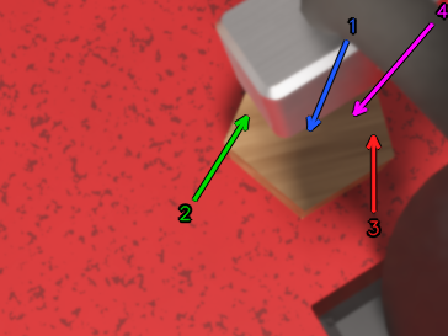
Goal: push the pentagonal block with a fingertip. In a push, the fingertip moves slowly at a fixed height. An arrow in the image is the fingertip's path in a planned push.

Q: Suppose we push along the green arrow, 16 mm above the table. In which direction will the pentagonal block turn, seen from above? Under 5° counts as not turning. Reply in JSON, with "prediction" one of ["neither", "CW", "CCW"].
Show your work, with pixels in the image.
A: The push goes from (195, 199) to (246, 117).
In the image, it goes mostly up.
The center of mass is at (309, 132).
The push's line passes left of the center of mass.
Pushing up, left of the center of mass, turns it clockwise.
Answer: {"prediction": "CW"}
